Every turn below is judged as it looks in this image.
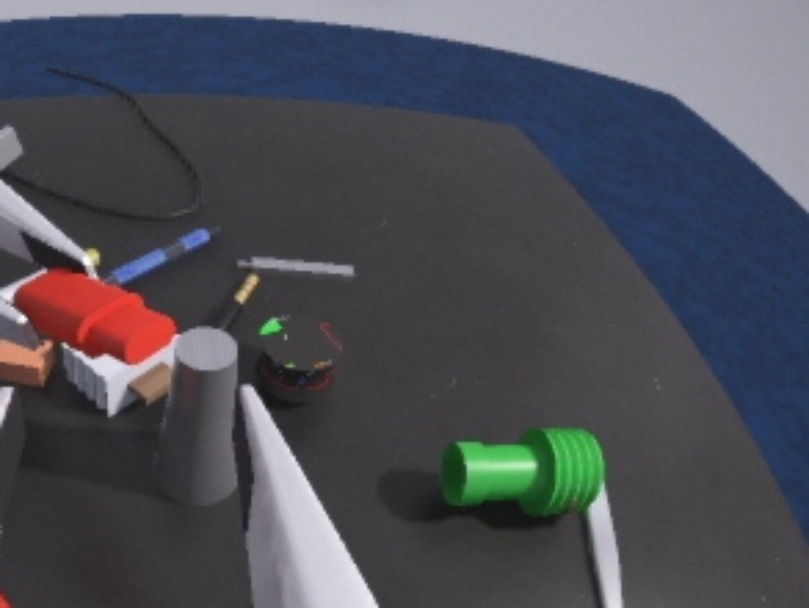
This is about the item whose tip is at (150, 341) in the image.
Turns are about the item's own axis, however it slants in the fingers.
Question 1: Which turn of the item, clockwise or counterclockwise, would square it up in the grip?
Counterclockwise

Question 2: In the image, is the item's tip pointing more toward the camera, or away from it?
Toward

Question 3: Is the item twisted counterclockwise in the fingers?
No
